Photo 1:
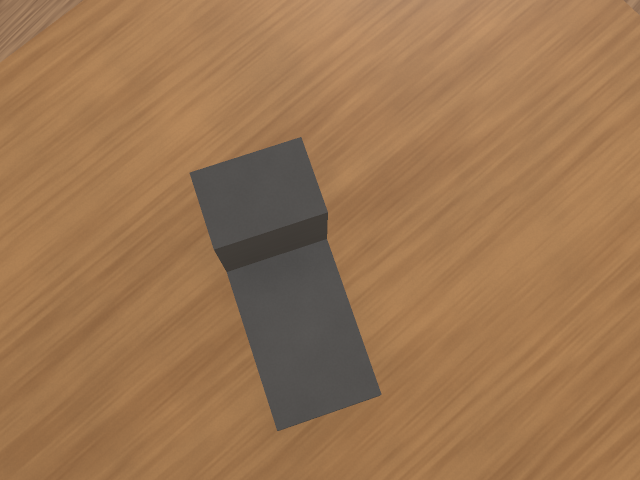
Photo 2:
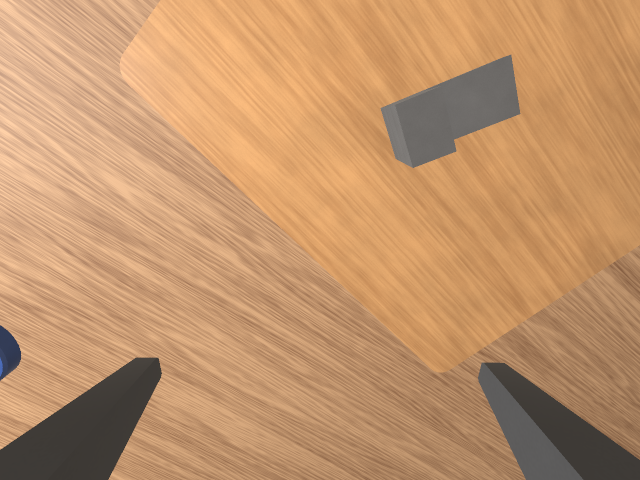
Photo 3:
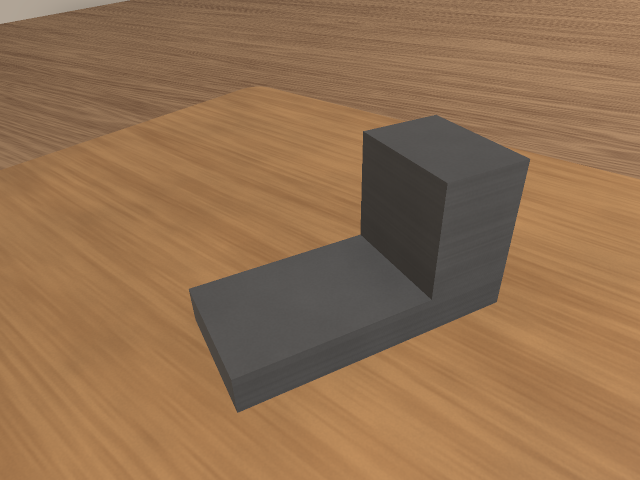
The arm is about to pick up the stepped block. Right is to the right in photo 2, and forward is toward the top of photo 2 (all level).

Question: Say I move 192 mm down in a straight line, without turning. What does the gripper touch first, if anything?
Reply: Nothing
